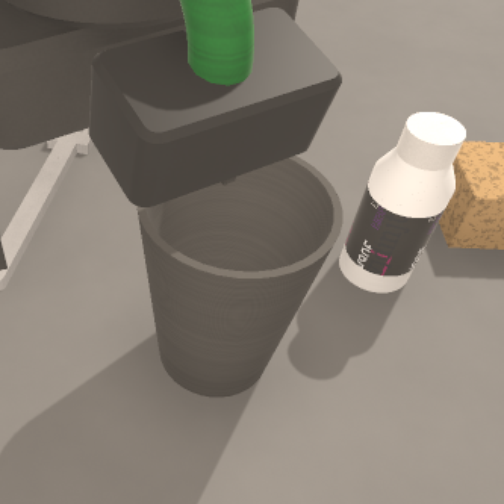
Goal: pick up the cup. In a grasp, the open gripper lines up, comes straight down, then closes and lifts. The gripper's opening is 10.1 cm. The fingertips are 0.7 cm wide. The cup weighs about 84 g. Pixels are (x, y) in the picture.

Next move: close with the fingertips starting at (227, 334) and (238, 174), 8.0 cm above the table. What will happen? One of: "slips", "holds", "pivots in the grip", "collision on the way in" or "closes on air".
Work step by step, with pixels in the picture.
Way in: clear.
The fingers overlap it by 2.9 cm from their tips.
Width at the pads: 8.3 cm
Once gripped, the pads press on it head-on.
Weight: about 84 g
Center of mass: (223, 290), 0.6 cm horizontally from the middle of where it's gripped
The pads can hold that.
Answer: holds
